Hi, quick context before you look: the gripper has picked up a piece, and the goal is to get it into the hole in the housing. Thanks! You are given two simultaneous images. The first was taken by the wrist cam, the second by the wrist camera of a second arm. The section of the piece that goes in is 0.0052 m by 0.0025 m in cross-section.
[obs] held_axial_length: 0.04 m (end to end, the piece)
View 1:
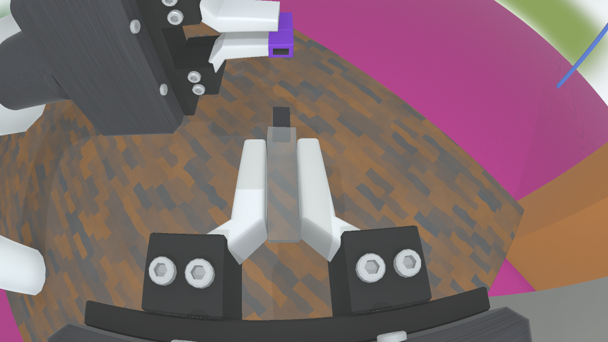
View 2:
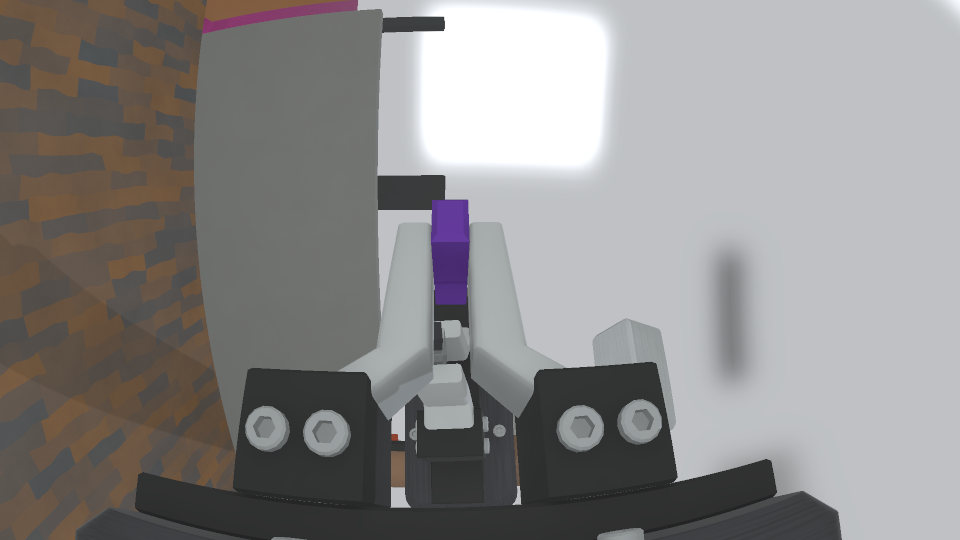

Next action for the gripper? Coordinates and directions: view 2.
Tilt the piece's rear end 3 deg to the right, pivoting on its tip. Roll it 5 deg anticlockwise, as seen from its rear end. Shift the piece 4 mm to the right. Then slide it straight in.
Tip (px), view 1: x=281, y=109
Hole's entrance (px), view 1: x=280, y=51
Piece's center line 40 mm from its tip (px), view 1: x=283, y=239
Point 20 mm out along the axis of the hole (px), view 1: x=280, y=91
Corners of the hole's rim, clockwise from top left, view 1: x=272, y=48, x=289, y=48, x=288, y=54, x=272, y=54
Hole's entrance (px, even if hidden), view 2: x=450, y=286
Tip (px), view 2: x=437, y=330
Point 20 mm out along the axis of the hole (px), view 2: x=451, y=324
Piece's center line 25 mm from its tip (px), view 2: x=436, y=360
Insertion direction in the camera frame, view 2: [0.05, -0.52, -0.86]
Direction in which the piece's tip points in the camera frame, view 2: [0.10, -0.52, -0.85]
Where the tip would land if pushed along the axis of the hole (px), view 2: x=433, y=286
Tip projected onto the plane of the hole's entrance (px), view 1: x=280, y=59
